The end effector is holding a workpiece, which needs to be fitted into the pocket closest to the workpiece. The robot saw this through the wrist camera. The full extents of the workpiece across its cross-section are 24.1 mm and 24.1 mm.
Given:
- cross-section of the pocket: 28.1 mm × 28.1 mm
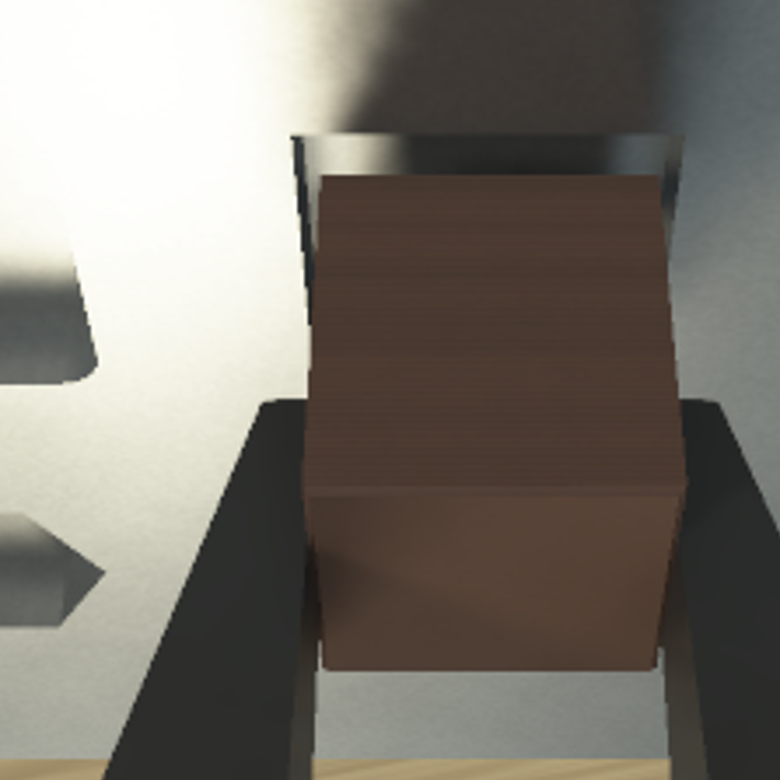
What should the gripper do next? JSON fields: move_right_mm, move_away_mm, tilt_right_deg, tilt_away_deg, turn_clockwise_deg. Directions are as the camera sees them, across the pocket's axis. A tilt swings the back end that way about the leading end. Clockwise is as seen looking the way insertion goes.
{"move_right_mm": -0.1, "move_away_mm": 0.3, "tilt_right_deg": 0, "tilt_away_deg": 0, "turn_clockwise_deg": 0}

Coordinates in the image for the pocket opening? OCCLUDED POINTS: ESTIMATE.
[485, 260]

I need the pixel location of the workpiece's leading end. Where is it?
[487, 275]

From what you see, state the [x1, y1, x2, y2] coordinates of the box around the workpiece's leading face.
[327, 174, 651, 365]

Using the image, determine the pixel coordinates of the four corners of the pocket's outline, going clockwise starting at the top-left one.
[290, 135], [685, 135], [654, 368], [312, 368]

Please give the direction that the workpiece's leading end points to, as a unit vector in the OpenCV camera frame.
[0.00, -0.77, 0.64]

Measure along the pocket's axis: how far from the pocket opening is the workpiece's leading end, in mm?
2 mm

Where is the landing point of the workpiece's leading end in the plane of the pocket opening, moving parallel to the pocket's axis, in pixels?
[486, 257]

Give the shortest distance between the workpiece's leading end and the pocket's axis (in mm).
0 mm
